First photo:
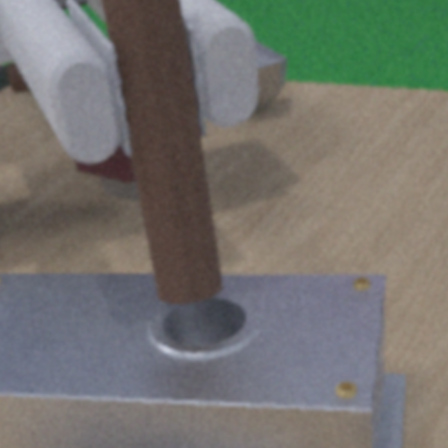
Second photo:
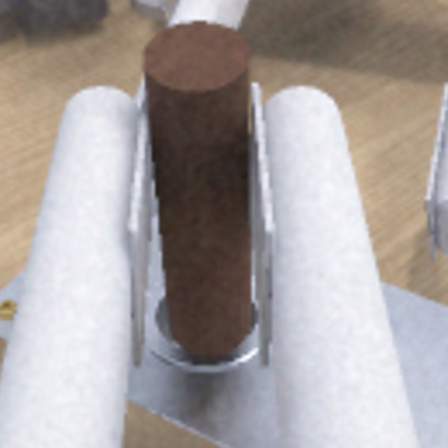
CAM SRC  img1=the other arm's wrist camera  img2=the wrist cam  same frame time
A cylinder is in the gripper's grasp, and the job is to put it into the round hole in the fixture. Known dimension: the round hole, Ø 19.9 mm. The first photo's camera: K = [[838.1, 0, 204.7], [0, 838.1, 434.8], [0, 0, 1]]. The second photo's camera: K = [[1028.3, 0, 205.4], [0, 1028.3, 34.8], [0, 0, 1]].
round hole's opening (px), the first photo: (204, 321)
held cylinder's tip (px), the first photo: (190, 291)
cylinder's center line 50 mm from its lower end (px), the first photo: (151, 63)
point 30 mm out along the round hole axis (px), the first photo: (187, 201)
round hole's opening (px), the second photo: (206, 315)
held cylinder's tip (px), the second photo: (209, 320)
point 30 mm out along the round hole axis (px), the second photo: (205, 191)
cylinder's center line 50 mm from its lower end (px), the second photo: (200, 131)
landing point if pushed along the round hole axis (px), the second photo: (209, 338)
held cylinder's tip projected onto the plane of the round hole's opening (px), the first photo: (193, 308)
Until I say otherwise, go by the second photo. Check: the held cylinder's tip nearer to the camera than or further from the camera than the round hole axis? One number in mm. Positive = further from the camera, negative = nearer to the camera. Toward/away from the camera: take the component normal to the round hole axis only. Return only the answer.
-6.3
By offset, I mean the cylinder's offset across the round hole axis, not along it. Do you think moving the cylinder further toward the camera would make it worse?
Yes
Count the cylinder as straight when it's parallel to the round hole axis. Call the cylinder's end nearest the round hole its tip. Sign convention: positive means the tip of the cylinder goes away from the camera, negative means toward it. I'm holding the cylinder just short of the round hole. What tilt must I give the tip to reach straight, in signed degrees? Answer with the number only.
-11
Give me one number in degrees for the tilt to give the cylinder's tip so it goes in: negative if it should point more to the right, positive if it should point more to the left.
+2°
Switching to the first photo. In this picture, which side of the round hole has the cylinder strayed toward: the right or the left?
It has strayed toward the left.
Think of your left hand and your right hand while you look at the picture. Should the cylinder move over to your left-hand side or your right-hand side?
It should move over to the right-hand side.
